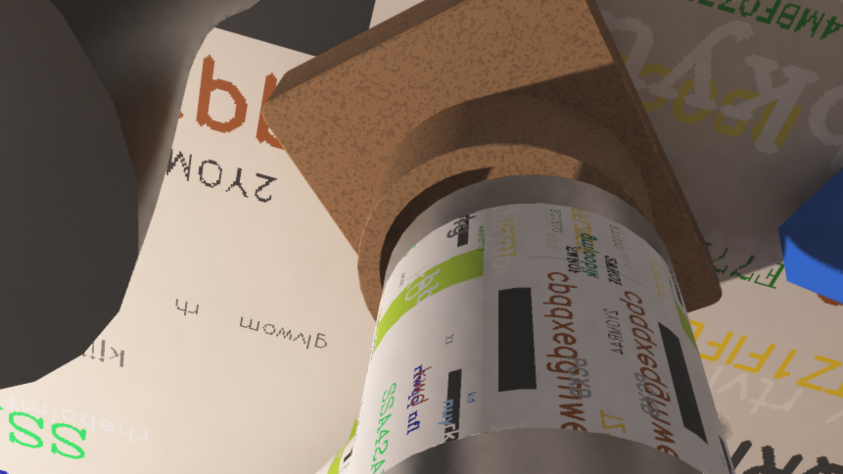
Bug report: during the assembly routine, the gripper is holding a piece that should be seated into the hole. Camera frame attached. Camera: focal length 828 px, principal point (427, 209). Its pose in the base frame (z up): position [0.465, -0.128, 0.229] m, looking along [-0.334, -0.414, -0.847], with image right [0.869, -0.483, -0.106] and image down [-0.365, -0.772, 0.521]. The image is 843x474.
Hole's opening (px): (506, 279)
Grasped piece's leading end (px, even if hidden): (527, 293)
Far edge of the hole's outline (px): (504, 375)
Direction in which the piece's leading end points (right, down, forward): [0.07, -0.54, 0.84]
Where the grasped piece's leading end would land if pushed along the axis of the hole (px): (527, 229)

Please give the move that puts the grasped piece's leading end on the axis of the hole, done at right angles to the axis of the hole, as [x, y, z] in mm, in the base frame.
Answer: [-11.6, -11.7, 0.0]

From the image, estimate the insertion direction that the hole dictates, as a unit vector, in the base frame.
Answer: [0.00, 0.00, -1.00]

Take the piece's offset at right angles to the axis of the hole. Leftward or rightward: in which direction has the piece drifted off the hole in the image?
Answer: Rightward

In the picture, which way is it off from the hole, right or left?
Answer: right

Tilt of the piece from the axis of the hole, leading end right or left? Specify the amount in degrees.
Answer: 2 degrees left

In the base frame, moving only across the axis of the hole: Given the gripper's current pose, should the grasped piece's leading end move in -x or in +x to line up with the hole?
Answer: -x

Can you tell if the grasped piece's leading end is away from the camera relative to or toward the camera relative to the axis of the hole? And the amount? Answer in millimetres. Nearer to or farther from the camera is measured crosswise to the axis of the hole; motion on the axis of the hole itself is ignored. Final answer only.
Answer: 15.7 mm toward

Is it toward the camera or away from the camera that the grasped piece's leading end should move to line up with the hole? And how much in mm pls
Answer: 15.7 mm away

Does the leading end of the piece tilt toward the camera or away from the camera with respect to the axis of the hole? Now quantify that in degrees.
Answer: 1 degree toward

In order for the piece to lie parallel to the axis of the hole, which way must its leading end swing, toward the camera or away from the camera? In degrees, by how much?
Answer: 1 degree away
